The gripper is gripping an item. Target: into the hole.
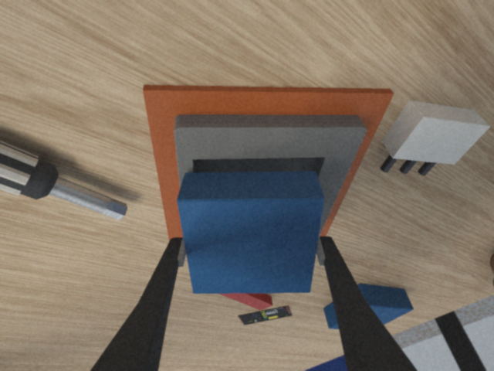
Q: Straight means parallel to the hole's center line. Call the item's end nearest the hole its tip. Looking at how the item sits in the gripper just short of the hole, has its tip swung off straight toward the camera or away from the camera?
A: Its tip has swung 14.5° away from the camera.
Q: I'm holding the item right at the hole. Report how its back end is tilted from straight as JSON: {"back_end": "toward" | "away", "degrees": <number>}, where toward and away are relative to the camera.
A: {"back_end": "toward", "degrees": 14.5}
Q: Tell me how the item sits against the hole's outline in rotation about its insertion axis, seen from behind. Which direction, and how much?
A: Counterclockwise, 5.0 degrees
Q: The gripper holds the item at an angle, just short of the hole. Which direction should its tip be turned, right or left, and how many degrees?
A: Left, 5.0 degrees
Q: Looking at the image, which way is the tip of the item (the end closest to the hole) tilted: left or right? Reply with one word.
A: right
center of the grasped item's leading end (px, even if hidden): [250, 220]
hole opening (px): [254, 201]
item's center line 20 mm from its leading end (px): [251, 250]
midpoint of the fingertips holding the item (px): [250, 239]
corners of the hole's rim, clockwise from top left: [192, 159], [325, 157], [298, 231], [196, 236]
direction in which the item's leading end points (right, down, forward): [0.00, -0.56, 0.83]
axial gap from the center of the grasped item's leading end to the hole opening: 11.2 mm
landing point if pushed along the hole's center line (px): [248, 203]
